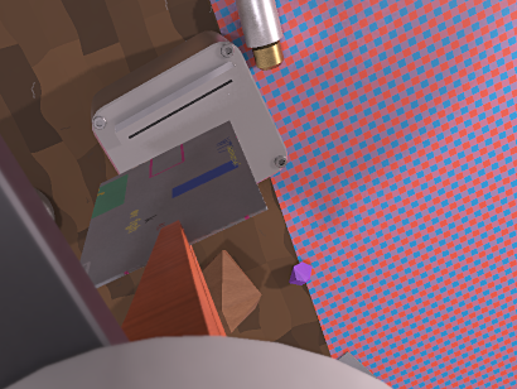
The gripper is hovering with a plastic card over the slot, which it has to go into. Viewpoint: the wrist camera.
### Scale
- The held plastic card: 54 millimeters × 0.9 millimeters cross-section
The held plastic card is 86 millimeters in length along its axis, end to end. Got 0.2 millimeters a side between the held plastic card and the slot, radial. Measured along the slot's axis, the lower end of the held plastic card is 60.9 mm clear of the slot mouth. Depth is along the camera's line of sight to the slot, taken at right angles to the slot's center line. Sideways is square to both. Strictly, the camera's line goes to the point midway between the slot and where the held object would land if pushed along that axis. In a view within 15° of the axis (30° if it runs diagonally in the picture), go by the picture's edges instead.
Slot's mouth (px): [179, 109]
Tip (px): [164, 153]
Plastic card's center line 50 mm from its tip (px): [165, 201]
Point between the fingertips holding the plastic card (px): [174, 230]
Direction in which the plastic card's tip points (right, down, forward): [0.00, -0.38, 0.92]
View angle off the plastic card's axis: 17 deg
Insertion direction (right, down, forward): [-0.11, -0.41, 0.91]
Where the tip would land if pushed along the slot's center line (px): [149, 111]
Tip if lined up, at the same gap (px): [201, 150]

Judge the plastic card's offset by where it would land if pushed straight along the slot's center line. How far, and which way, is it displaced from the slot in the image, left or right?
13 mm left

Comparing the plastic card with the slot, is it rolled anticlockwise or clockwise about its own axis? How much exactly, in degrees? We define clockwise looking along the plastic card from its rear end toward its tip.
Clockwise, 1 deg

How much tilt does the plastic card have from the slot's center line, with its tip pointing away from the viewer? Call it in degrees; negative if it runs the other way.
4

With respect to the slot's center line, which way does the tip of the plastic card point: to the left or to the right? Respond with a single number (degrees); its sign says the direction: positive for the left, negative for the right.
-5
